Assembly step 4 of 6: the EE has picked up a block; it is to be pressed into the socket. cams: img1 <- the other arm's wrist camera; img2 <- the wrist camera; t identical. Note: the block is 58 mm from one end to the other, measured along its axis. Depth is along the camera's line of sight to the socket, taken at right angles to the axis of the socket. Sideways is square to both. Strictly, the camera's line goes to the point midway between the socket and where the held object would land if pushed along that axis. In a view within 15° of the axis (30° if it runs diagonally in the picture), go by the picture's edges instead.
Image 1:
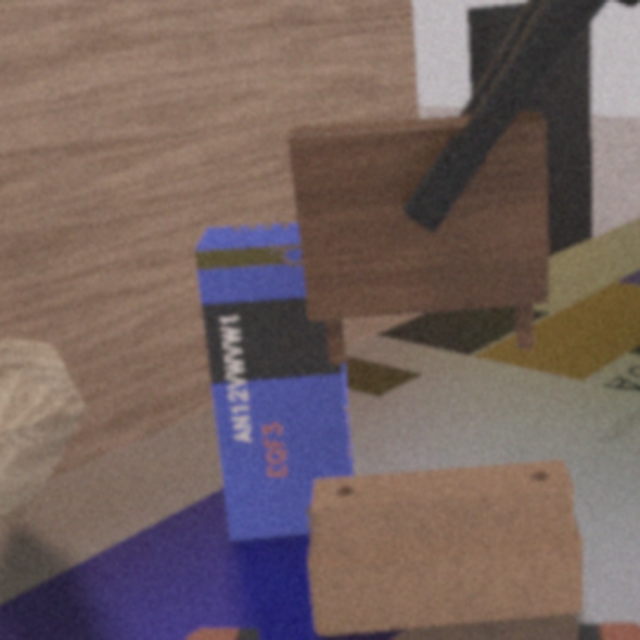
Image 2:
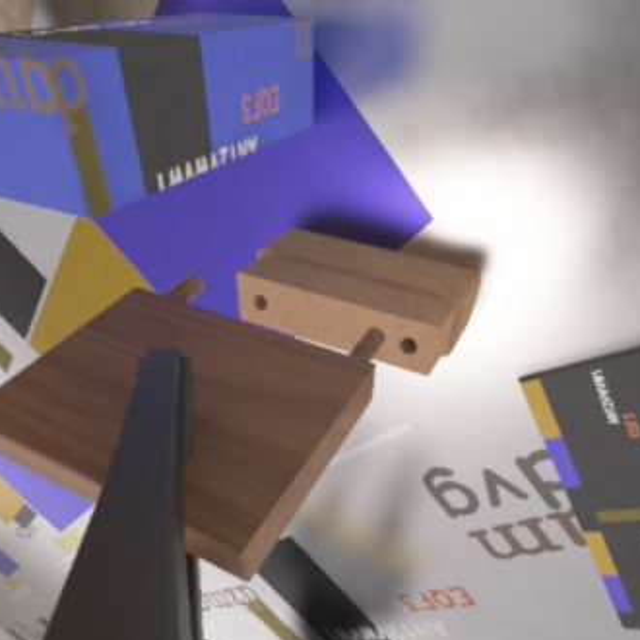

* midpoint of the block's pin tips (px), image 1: (432, 354)
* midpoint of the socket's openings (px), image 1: (442, 483)
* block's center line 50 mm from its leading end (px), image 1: (419, 159)
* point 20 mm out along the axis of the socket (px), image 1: (437, 406)
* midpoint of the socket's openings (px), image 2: (330, 323)
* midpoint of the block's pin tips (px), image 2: (281, 306)
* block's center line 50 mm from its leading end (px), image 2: (129, 457)
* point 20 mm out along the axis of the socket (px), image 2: (295, 358)
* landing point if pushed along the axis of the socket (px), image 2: (333, 262)
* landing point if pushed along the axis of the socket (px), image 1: (437, 451)
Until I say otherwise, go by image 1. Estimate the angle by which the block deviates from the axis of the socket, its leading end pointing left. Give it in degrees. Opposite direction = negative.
0
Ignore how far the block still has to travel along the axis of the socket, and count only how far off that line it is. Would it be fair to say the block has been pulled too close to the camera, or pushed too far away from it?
pushed
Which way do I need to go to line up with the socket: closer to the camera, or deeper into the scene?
Closer to the camera.
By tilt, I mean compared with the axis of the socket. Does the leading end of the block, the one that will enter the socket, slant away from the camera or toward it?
away
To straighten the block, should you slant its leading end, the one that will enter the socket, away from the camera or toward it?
toward
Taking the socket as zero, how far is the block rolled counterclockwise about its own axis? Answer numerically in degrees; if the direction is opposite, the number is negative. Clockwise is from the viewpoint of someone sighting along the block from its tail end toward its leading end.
0
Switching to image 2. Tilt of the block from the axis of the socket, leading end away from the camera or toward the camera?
toward
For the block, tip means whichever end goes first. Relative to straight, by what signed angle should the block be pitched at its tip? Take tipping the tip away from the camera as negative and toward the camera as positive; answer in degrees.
-5°
